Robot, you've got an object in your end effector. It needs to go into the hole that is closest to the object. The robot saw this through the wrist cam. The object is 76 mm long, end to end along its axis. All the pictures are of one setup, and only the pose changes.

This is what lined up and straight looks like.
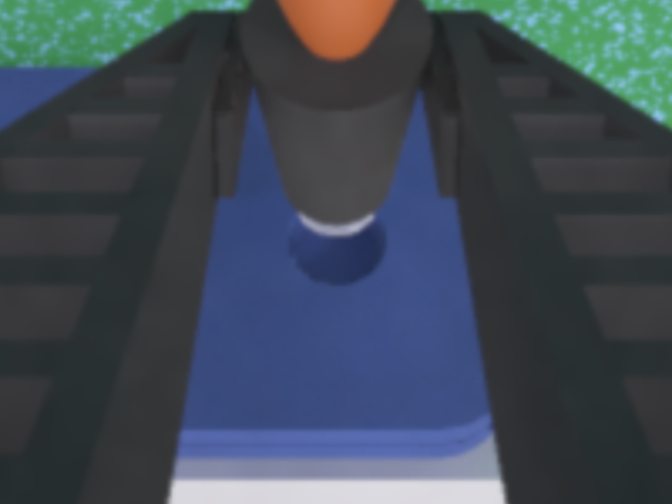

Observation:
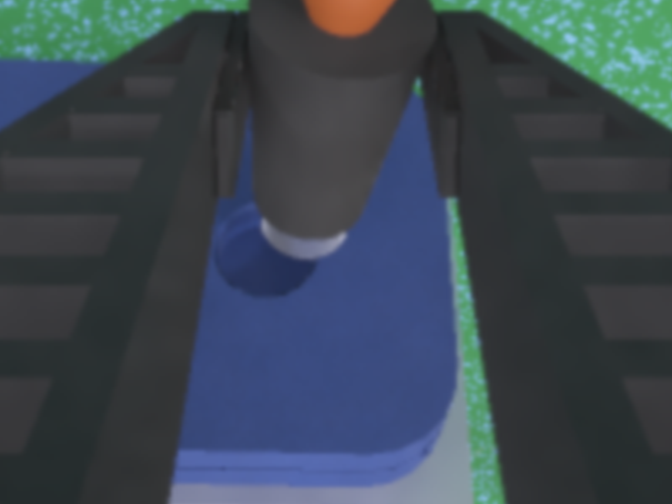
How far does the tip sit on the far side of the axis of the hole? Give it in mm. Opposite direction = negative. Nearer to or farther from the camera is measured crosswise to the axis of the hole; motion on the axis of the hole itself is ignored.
1
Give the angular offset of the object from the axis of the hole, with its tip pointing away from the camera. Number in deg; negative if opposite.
-9
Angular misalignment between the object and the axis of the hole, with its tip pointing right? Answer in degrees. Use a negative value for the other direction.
-4
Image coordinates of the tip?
(303, 224)
